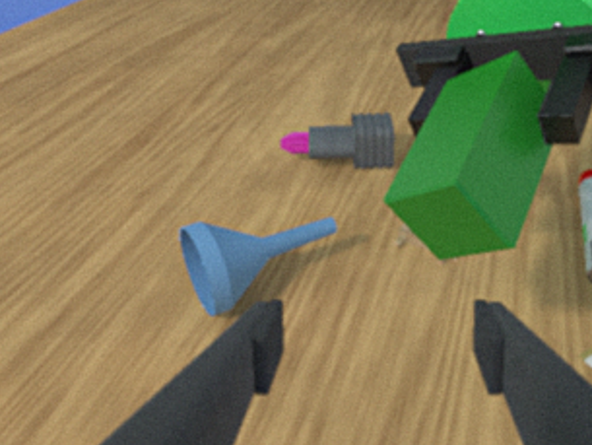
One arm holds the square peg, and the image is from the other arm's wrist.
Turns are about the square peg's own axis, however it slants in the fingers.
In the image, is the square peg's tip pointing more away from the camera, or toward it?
toward

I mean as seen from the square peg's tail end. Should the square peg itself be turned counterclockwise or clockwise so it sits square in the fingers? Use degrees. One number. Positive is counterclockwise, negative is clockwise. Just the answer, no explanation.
19.9

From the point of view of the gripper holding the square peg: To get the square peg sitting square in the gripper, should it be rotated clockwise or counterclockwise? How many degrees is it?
counterclockwise, 19.9°
